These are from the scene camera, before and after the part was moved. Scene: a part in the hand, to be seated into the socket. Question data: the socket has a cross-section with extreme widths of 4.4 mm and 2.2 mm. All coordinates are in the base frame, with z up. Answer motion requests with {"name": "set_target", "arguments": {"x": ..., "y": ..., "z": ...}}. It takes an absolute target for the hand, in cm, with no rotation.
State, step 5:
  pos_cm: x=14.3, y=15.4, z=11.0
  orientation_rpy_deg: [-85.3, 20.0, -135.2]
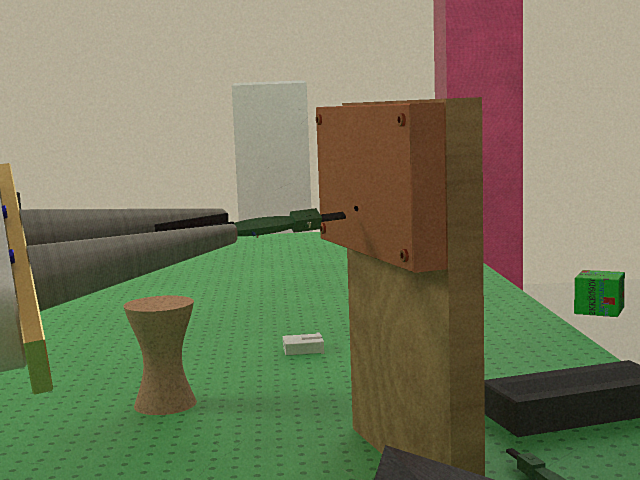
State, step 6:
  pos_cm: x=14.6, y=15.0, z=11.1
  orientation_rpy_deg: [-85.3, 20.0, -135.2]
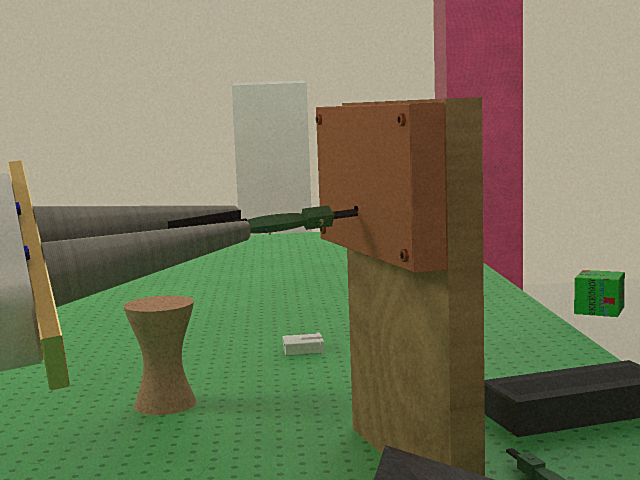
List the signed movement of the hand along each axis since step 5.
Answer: x=0.3, y=-0.4, z=0.1
